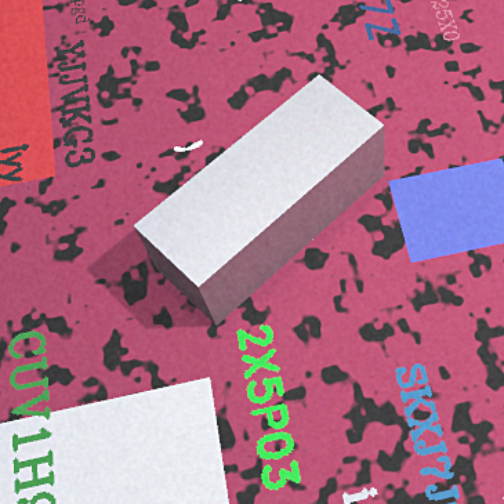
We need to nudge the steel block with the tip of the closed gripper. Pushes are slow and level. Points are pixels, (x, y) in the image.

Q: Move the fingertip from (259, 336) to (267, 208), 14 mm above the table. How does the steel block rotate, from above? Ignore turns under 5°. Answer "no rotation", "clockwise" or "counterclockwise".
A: clockwise
